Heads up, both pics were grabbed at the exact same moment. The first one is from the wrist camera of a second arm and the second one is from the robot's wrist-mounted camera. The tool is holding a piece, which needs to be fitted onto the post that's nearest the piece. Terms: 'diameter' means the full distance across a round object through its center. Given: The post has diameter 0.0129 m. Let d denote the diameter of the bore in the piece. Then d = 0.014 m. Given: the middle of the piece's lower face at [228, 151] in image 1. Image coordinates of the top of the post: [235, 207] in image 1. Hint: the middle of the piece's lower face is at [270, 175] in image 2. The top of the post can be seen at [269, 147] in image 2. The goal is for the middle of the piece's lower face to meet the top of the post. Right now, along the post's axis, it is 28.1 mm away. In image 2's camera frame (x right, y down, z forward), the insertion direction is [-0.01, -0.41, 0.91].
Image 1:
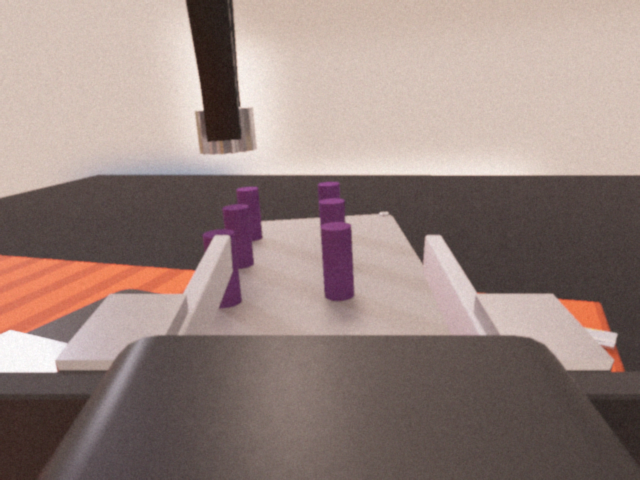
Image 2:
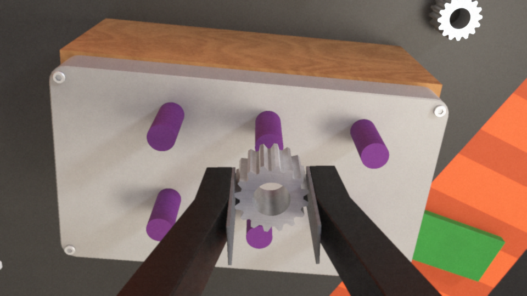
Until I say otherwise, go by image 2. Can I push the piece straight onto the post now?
Yes. It's lined up and straight, so push it straight on.
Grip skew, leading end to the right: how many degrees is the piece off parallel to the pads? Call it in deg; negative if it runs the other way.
0
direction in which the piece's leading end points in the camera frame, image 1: [0.06, 0.96, 0.28]
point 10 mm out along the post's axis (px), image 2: [269, 156]
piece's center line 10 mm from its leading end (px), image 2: [270, 186]
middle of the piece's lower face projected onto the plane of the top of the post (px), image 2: [269, 146]
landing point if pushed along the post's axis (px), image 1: [234, 207]
